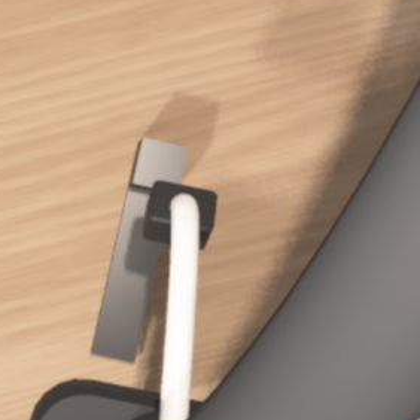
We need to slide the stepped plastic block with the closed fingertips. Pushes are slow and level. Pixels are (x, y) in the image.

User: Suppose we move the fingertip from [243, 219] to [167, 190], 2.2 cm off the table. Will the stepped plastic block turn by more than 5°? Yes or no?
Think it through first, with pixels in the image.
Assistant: In the image, it goes mostly left.
The center of mass is at [143, 221].
The push's line passes above the center of mass.
Pushing left, above the center of mass, turns it counterclockwise.
Answer: Yes
